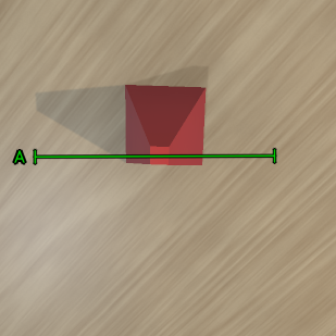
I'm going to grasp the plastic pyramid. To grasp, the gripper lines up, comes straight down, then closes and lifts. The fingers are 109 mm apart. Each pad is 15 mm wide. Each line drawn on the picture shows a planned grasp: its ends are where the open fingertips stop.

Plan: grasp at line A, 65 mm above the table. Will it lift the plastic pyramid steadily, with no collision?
No.
